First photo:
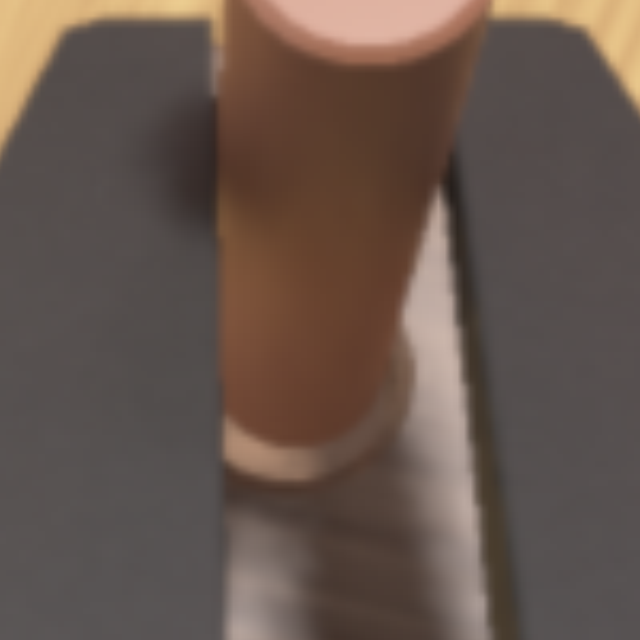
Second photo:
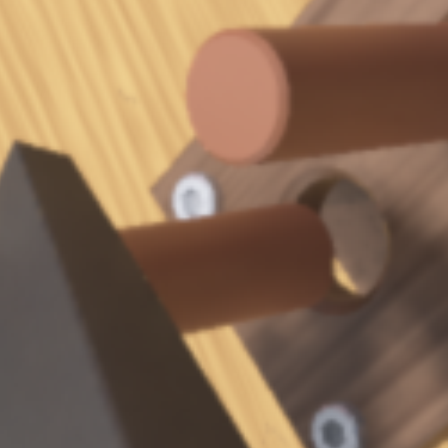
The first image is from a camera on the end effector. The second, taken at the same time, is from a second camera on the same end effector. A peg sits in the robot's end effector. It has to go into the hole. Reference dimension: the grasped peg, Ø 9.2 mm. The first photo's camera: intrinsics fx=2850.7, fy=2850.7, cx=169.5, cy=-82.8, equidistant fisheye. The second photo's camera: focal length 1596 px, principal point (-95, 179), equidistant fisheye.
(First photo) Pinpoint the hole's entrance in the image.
(290, 372)

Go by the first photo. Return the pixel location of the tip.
(294, 364)

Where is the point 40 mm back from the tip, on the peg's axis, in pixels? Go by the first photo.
(338, 103)

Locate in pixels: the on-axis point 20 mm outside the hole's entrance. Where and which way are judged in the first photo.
(307, 268)

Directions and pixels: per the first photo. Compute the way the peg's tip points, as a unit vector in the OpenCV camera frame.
[0.00, 0.40, 0.92]

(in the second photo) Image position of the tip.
(297, 255)

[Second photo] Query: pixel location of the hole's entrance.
(329, 241)

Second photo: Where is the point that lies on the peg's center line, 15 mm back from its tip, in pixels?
(178, 277)

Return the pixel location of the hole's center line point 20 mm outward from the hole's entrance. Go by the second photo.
(175, 269)

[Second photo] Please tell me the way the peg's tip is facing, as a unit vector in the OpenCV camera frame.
[0.80, -0.09, 0.60]

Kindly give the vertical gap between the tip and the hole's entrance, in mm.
5.5 mm

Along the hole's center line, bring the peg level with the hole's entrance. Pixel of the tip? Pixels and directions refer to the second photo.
(335, 247)

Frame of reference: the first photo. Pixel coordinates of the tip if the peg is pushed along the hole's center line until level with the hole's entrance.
(290, 389)

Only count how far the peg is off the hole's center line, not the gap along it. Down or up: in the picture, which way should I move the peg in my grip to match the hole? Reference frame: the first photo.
up

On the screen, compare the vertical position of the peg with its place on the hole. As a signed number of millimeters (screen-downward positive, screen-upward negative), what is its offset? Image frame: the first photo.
+0.9 mm

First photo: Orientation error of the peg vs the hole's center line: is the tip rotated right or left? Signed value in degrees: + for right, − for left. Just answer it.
0

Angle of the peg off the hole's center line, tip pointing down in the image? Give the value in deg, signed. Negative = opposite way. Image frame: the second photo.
0
